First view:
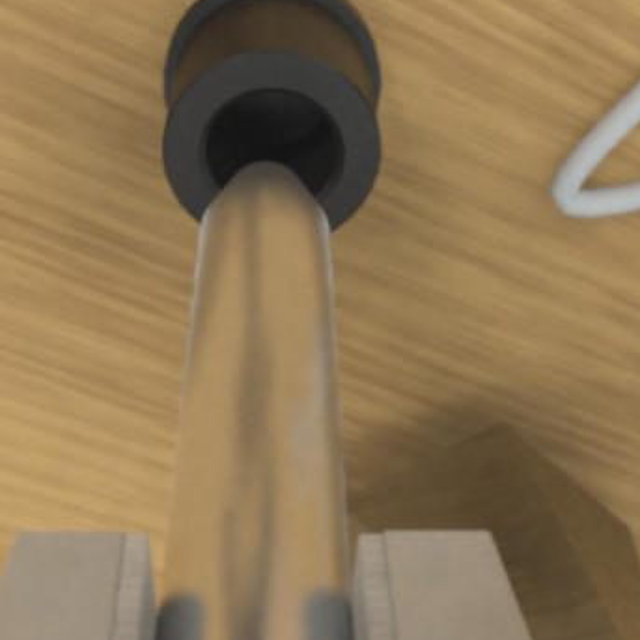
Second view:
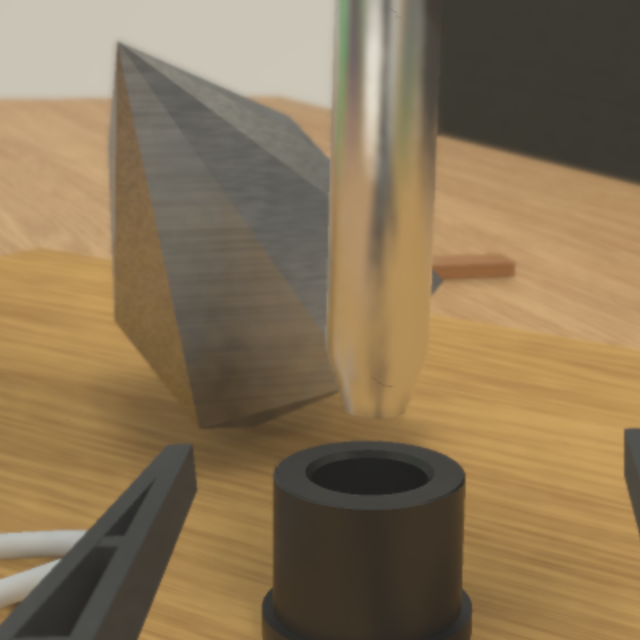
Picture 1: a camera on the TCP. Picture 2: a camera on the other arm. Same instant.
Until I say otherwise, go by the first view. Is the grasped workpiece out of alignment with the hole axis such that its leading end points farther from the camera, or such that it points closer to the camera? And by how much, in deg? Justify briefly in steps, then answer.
If it were straight, the grasped workpiece would be seen about 29° from end-on
It's seen about 32° from end-on
Its back end leans 32 - 29 = 3° farther from the camera, so its leading end points closer to the camera
Answer: Closer, 3 deg
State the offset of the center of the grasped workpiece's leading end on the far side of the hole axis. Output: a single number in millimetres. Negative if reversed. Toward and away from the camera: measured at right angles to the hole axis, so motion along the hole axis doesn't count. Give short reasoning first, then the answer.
The first view: leading end at (265, 194), hole at (271, 157)
The second view: leading end at (375, 409), hole at (369, 471)
Let g be the gap along the axis, d the offset away from the first view's camera, and s the offset to the right in the first view
s ≈ -0.8 mm
In the first view it looks 5.3 mm out along the axis: 0.46 g + 0.89 d = 5.3
In the second view it looks 10.6 mm out along the axis: 0.94 g + 0.34 d + 0.05 s = 10.6
Solving: g = 11.3 mm, d = 0.1 mm
Answer: +0.1
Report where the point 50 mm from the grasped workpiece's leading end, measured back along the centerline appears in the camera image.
(259, 445)
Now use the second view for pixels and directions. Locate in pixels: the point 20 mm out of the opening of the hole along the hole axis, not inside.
(371, 361)
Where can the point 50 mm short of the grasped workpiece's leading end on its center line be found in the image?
(384, 117)
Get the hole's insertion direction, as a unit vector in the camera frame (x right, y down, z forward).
[-0.03, 0.97, 0.23]
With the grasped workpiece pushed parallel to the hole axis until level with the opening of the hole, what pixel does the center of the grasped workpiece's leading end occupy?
(374, 471)
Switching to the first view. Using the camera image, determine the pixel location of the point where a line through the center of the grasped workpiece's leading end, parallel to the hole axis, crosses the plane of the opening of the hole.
(266, 157)
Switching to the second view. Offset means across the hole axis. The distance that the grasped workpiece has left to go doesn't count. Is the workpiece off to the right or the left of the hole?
It's off to the right.
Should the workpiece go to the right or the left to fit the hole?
It should go to the left.
